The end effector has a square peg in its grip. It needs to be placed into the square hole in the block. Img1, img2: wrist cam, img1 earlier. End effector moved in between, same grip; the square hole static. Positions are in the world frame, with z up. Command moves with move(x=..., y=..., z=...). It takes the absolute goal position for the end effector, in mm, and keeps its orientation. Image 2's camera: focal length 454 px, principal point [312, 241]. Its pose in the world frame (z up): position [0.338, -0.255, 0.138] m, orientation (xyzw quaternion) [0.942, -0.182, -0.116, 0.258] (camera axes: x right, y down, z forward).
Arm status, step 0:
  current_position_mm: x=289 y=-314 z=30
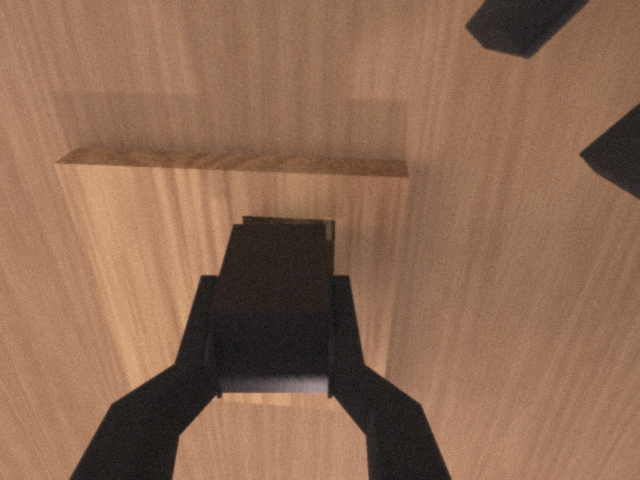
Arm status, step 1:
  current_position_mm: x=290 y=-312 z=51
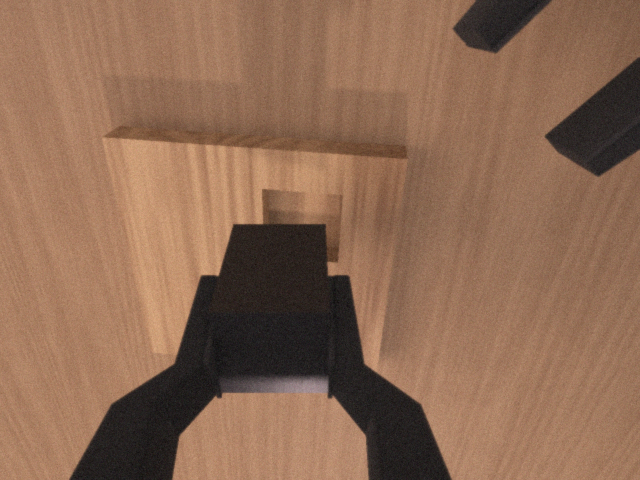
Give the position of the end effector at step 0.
x=289 y=-314 z=30
